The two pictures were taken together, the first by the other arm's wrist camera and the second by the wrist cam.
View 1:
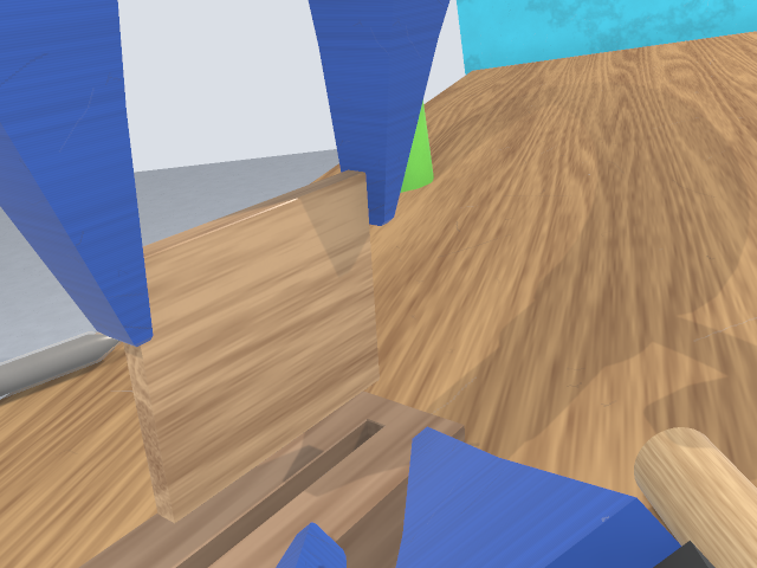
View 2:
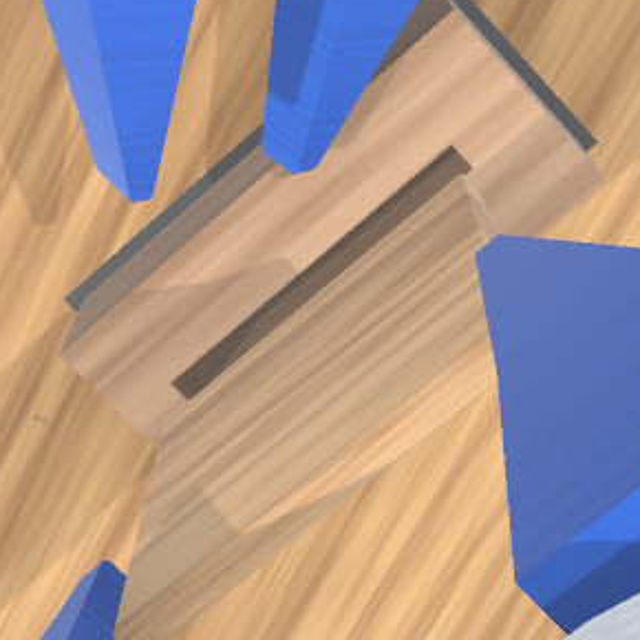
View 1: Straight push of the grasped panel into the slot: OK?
Yes. It's lined up and straight, so slide it straight in.
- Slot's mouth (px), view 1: (288, 490)
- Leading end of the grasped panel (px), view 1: (282, 439)
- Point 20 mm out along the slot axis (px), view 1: (277, 408)
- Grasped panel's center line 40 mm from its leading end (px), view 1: (259, 256)
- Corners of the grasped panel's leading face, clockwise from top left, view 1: (158, 515), (363, 374), (379, 379), (175, 524)
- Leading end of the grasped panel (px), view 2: (318, 311)
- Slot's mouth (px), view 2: (318, 279)
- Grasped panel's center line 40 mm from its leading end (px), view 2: (317, 455)
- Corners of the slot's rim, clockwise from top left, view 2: (171, 383), (451, 145), (473, 169), (193, 404)
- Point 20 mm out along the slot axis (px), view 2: (319, 333)
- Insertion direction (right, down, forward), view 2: [0.00, -0.26, 0.97]
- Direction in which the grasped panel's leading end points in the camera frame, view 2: [0.01, -0.27, 0.96]
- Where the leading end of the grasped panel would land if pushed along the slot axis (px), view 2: (317, 278)
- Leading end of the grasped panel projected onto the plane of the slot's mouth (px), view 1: (289, 490)
